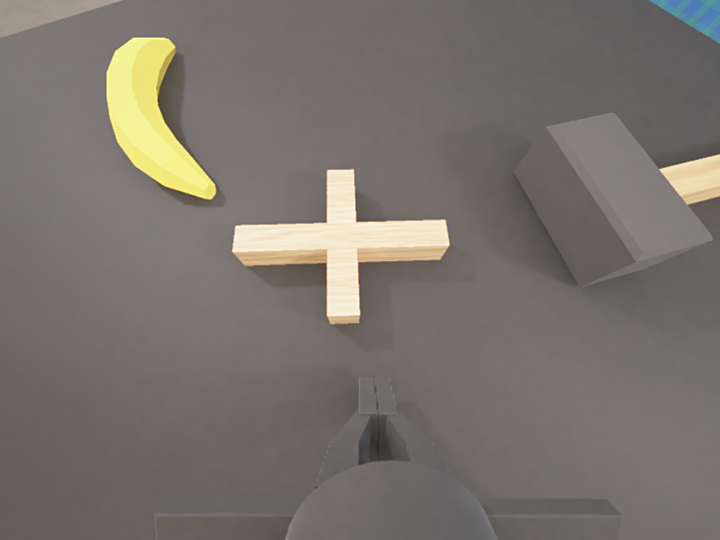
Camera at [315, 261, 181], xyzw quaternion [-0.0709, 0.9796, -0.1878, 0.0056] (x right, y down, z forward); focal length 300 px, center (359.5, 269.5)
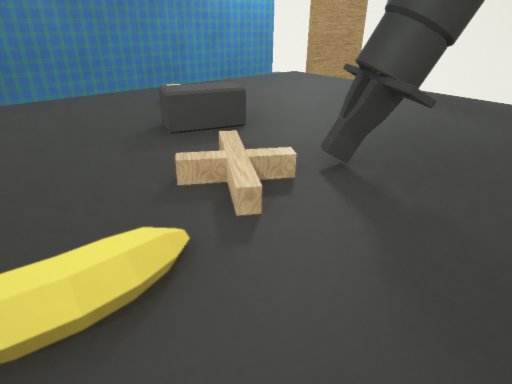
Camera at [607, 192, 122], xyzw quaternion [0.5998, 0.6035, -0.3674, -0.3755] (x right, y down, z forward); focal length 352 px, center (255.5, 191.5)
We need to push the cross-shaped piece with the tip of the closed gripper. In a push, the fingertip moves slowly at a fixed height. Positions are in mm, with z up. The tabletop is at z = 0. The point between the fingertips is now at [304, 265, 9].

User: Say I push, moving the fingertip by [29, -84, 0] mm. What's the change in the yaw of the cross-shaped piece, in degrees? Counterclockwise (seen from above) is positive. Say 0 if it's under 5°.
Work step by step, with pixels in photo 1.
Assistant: The push goes from [373, 399] to [344, 249].
In photo 1, it goes mostly up.
The center of mass is at [342, 243].
The push's line passes through the center of mass.
Pushing up, through the center of mass, slides it with almost no turn.
Answer: 0
